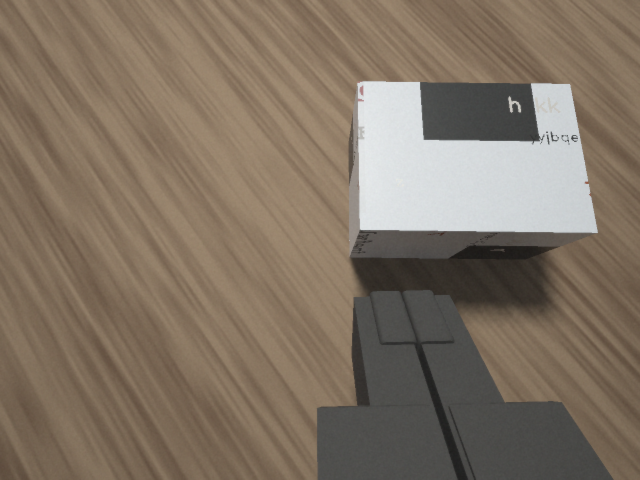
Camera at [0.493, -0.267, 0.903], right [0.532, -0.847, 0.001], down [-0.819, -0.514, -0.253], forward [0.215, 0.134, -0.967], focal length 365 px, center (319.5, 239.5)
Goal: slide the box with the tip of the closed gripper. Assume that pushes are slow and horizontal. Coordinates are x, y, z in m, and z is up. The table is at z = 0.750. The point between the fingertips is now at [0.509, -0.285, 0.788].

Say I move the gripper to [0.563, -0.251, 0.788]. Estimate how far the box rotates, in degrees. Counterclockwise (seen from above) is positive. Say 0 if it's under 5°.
-36
